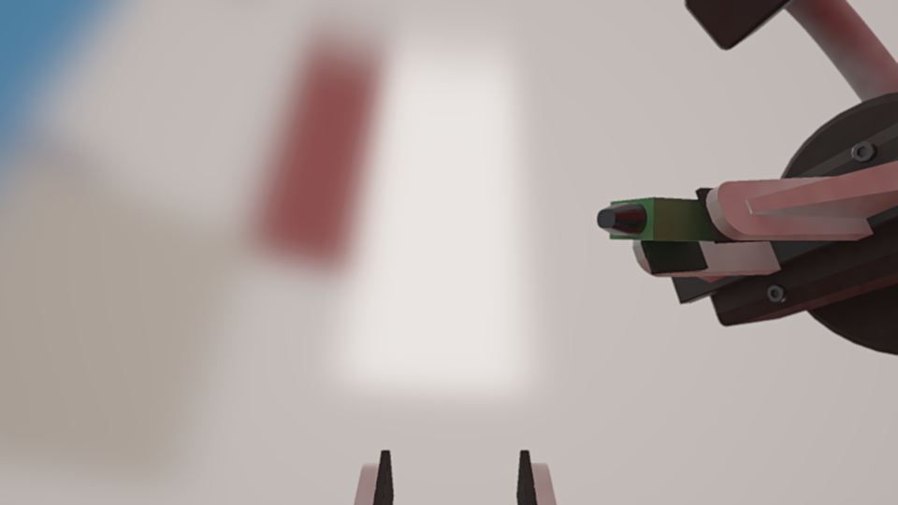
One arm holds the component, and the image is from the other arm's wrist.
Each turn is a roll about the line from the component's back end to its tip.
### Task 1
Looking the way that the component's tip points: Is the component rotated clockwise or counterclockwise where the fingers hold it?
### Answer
counterclockwise
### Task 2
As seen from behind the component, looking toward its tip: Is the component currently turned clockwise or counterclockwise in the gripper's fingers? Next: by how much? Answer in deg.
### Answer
23.2° counterclockwise
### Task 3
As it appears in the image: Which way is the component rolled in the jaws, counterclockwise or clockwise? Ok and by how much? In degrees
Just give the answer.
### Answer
23.2° clockwise
